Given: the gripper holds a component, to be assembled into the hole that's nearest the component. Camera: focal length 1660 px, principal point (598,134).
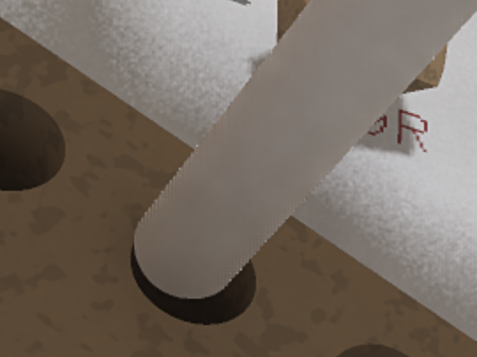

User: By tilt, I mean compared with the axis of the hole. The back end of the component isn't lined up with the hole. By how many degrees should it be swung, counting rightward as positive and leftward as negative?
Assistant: -5°
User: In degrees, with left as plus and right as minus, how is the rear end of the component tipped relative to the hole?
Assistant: -5°
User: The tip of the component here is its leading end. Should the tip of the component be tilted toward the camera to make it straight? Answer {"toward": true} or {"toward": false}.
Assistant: {"toward": true}
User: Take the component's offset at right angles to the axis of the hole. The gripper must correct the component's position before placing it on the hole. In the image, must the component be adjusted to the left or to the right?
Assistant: To the right
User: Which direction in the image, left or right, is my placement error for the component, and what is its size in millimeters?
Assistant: Left, 1.7 mm
